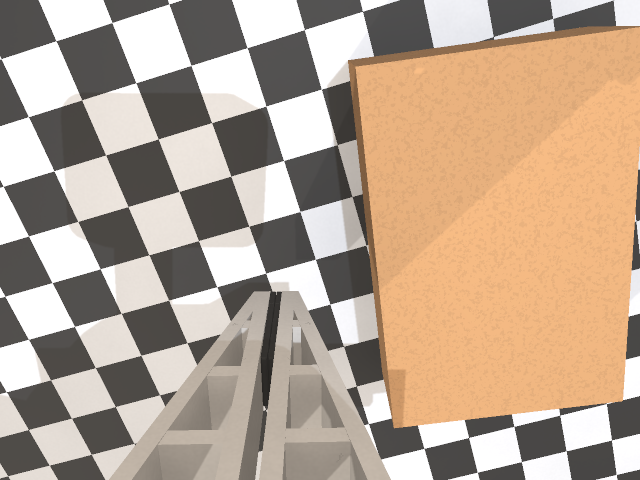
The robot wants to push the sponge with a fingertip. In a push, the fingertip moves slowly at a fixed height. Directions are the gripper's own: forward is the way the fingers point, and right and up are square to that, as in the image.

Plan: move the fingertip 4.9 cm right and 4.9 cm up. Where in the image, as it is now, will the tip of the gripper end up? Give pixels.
[475, 126]

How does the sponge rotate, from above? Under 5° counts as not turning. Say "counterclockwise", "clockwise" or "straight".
clockwise

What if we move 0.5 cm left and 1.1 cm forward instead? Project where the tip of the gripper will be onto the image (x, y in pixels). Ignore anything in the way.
[262, 294]
